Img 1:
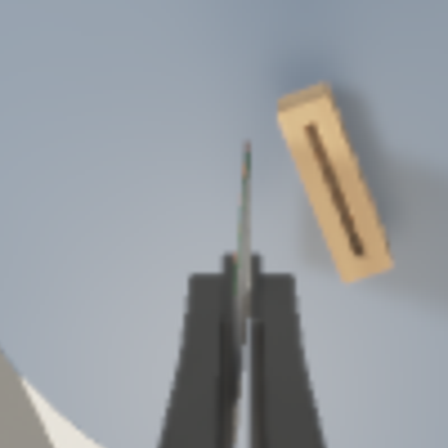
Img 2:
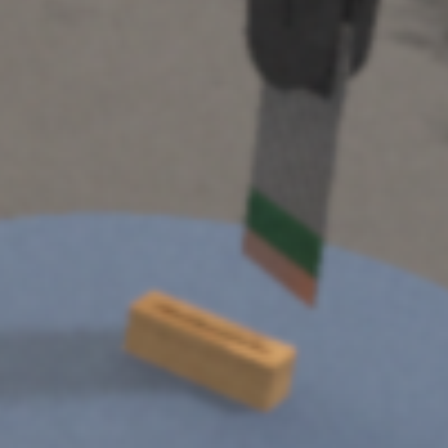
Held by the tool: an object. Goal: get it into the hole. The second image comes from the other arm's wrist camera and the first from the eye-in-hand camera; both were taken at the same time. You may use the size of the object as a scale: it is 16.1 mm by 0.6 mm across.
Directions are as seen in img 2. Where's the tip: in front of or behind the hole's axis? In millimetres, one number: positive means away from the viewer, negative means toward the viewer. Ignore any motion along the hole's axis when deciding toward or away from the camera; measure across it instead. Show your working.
Img 2: tip at (277, 279), hole at (211, 327)
Img 1: tip at (242, 210), hole at (335, 192)
Let g be the gap along the axis, d the offset away from img 2's camera, and s the offset to the right in img 2
s ≈ 7.2 mm
In img 2 it looks 7.4 mm out along the axis: 0.88 g + 0.47 d - 0.01 s = 7.4
In img 1 it looks -10.3 mm across the axis (right is positive): -0.72 d - 0.7 s = -10.3
Solving: g = 4.6 mm, d = 7.3 mm
Final answer: 7.3

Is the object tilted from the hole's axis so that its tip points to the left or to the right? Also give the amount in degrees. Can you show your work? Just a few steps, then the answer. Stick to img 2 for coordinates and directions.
Tip at (277, 279)
20 mm back along its center line: (295, 137)
If it were straight, that would be at (302, 136)
The difference has a component of 6.3 px to the left
At about 8.14 px/mm, that's 6.3 / 8.14 = 0.8 mm
Its rear end leans asin(0.8 / 20) = 2° that way, so its tip points to the right
Final answer: 2° right

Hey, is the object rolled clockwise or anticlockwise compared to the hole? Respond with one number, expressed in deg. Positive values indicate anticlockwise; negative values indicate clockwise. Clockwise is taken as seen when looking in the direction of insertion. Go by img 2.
-26

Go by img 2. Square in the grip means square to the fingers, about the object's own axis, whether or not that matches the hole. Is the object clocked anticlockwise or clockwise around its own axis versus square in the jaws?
clockwise

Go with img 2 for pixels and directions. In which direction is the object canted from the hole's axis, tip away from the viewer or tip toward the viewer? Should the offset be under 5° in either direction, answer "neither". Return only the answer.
neither
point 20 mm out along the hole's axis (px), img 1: (338, 258)
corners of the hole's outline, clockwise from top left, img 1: (304, 126), (314, 123), (366, 255), (356, 259)
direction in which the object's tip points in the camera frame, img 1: [0.00, -0.33, 0.95]
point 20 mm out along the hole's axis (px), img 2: (234, 183)
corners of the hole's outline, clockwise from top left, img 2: (154, 306), (159, 302), (271, 349), (266, 353)
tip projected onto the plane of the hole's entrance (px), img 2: (271, 310)
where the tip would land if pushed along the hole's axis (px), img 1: (243, 196)

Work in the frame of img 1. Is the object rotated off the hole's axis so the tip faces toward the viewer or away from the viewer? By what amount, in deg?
0°
